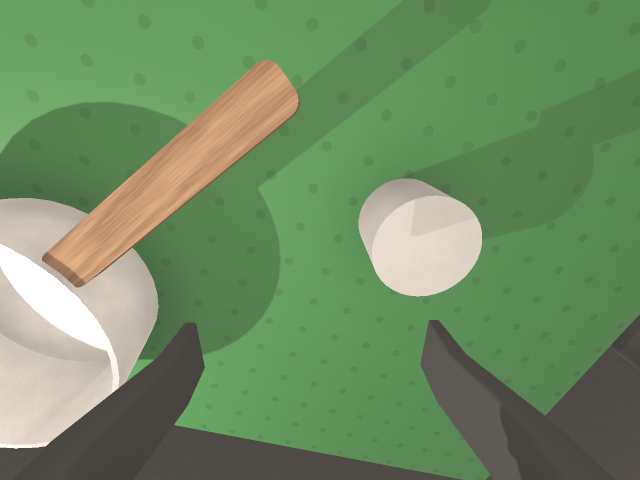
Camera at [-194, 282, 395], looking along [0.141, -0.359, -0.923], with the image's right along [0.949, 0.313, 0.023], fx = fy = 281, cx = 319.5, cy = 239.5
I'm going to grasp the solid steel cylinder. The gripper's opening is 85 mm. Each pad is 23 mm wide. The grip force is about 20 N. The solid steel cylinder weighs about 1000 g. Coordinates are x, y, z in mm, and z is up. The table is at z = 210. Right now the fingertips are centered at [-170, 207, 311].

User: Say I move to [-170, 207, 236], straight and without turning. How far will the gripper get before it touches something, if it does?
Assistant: About 55 mm

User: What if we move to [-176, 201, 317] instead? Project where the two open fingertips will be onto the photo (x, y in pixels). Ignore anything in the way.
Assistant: [173, 366] and [406, 363]

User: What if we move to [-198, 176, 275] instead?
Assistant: [162, 326] and [324, 325]
